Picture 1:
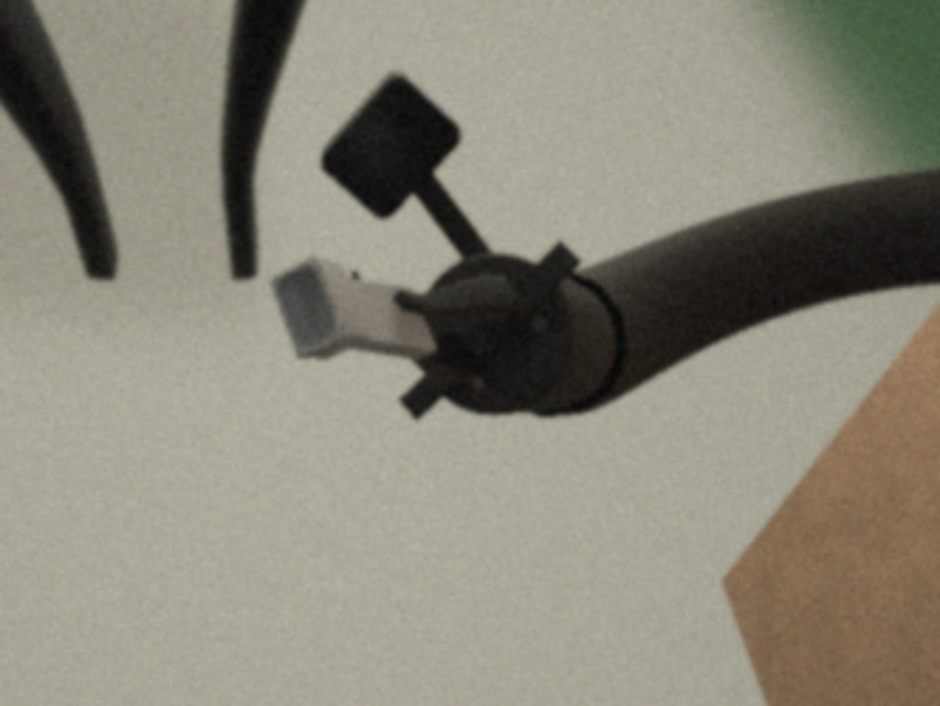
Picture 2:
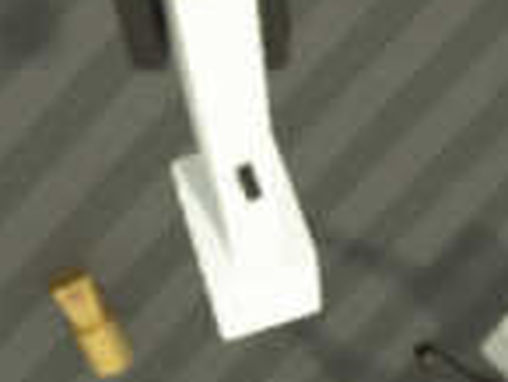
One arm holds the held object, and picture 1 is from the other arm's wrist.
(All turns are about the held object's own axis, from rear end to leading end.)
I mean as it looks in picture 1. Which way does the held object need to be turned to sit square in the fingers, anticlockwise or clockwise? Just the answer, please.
Anticlockwise

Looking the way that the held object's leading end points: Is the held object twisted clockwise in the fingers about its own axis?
No

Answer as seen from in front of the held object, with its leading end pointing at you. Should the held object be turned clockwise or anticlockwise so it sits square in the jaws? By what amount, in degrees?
Anticlockwise, 20°

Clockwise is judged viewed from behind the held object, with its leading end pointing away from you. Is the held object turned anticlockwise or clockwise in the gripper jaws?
Anticlockwise
